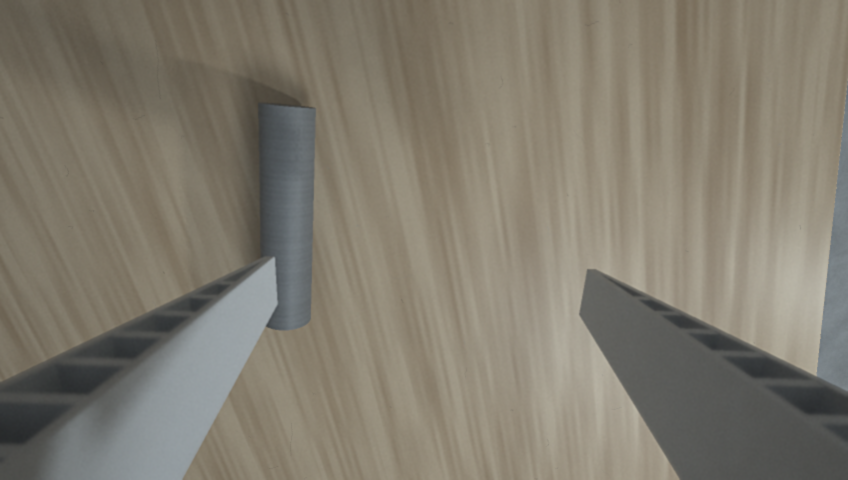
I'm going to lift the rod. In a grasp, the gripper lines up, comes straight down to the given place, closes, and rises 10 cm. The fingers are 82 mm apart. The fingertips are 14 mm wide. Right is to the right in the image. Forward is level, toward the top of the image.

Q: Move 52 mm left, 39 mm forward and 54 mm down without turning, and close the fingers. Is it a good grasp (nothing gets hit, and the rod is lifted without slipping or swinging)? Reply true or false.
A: true

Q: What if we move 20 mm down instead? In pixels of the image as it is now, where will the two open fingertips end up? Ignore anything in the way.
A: (296, 254) and (558, 264)

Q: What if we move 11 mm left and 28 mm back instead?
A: (246, 373) and (533, 381)

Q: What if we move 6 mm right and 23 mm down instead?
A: (318, 251) and (575, 261)

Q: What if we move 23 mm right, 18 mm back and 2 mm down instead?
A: (366, 333) and (650, 343)
